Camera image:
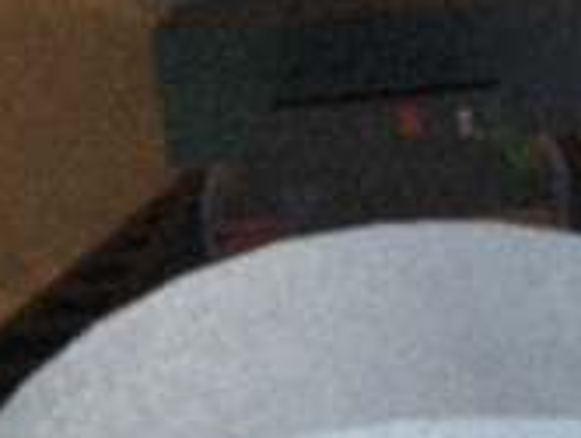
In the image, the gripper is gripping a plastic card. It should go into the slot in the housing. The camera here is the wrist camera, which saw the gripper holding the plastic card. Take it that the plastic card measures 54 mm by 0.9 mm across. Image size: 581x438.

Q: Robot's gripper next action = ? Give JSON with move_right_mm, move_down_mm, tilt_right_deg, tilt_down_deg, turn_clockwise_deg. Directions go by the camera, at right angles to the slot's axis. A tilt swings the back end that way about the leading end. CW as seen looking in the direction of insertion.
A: {"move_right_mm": 2.8, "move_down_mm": -0.2, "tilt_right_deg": 0, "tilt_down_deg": 3, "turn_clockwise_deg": 0}

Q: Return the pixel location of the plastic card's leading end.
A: (374, 105)

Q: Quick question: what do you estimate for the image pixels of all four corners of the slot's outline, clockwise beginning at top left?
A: (272, 100), (497, 78), (498, 88), (273, 109)

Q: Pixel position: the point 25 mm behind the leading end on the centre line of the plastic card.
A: (377, 129)

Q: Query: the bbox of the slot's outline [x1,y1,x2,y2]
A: [272, 78, 498, 109]

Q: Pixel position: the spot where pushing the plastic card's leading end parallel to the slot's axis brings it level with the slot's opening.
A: (373, 95)

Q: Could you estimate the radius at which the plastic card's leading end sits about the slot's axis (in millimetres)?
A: 2.8
